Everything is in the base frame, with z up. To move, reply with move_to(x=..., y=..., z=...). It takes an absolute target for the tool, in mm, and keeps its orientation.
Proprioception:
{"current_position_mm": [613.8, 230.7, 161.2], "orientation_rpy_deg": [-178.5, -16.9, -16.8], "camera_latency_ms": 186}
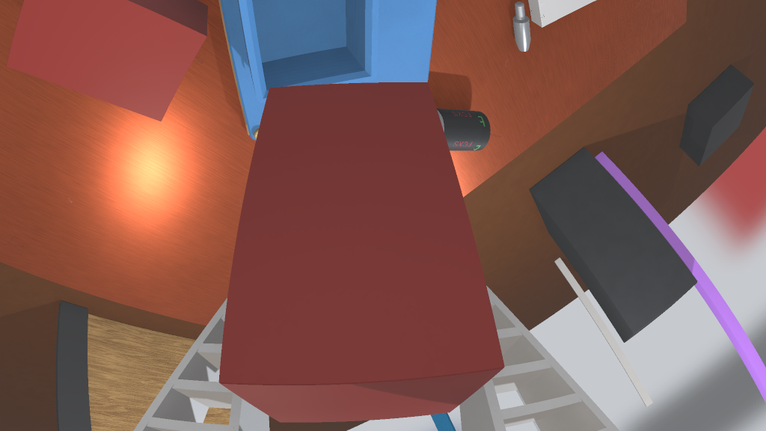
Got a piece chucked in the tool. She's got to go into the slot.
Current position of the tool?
[613.8, 230.7, 161.2]
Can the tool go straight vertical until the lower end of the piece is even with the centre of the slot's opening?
move_to(x=613.8, y=230.7, z=111.8)
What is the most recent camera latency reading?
186 ms
